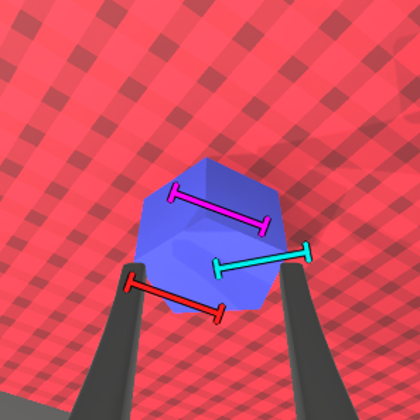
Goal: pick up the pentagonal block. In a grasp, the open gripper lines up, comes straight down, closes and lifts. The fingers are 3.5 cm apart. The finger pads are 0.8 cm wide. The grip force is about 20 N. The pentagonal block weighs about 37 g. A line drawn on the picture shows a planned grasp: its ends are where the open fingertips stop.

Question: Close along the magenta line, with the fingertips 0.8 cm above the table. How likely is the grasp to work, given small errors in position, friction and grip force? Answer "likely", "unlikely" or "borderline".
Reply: unlikely
